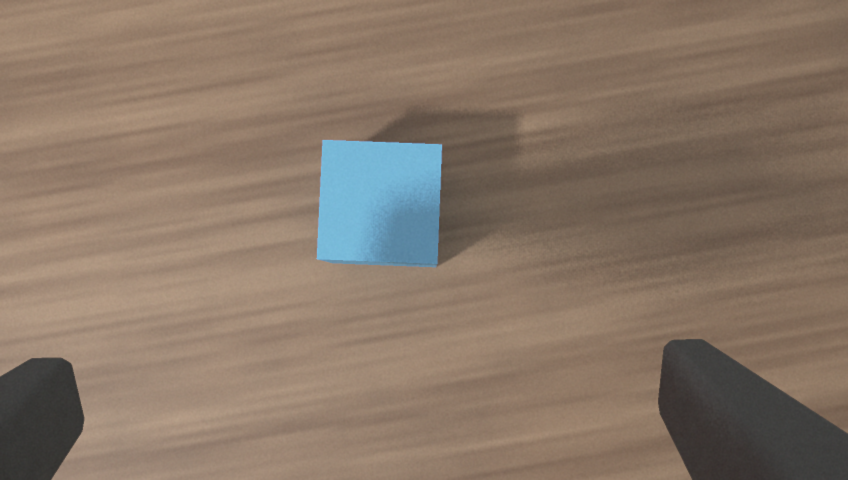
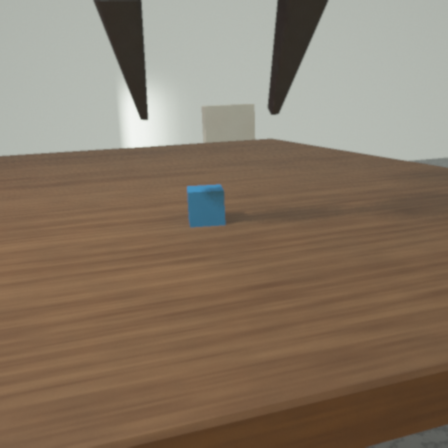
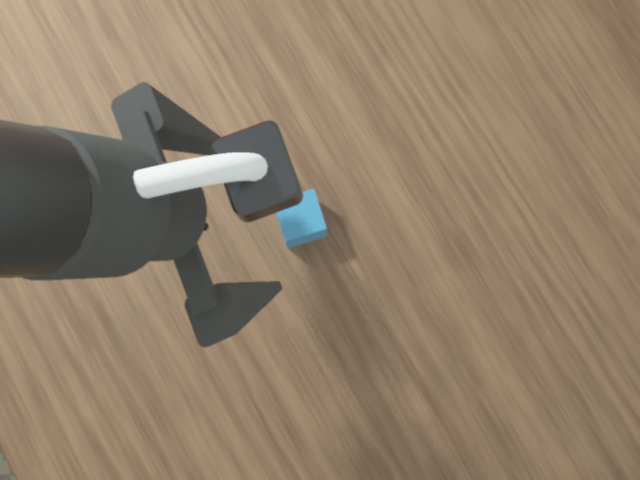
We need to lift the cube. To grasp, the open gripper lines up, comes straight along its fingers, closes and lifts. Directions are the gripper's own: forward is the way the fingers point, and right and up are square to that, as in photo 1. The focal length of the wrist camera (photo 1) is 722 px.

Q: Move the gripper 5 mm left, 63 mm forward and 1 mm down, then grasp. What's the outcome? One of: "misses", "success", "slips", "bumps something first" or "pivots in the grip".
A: misses

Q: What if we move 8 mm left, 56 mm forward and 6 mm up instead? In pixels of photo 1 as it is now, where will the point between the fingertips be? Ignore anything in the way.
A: (347, 231)

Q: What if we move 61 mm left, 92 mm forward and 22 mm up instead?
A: (163, 135)

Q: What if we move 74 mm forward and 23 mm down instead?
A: (391, 308)

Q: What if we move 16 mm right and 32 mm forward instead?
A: (457, 297)

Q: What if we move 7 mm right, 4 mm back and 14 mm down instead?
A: (412, 463)

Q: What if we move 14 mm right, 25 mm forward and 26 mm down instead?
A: (450, 421)

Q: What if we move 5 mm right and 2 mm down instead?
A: (397, 394)
